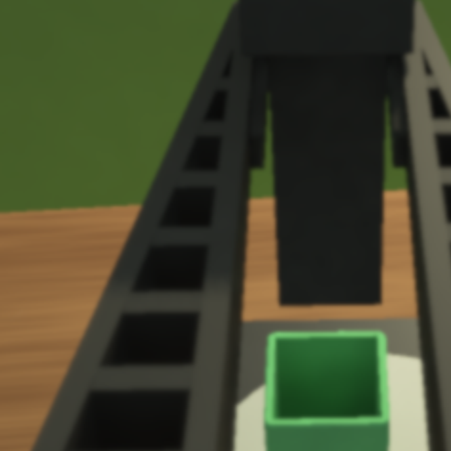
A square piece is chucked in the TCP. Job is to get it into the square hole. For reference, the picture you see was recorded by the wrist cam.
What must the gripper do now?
It's lined up and straight, so push it straight in.
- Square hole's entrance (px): (326, 376)
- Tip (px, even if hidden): (329, 273)
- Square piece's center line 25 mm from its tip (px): (328, 164)
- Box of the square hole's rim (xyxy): [271, 335, 382, 419]
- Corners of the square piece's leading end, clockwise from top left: (286, 244), (372, 243), (375, 305), (284, 306)
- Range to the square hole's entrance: 24.1 cm
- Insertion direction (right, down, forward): [-0.01, 0.82, 0.57]
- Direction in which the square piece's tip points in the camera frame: [-0.01, 0.82, 0.57]
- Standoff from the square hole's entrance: 0.0262 m
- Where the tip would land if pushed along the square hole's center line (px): (330, 373)
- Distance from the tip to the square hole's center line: 0.0009 m
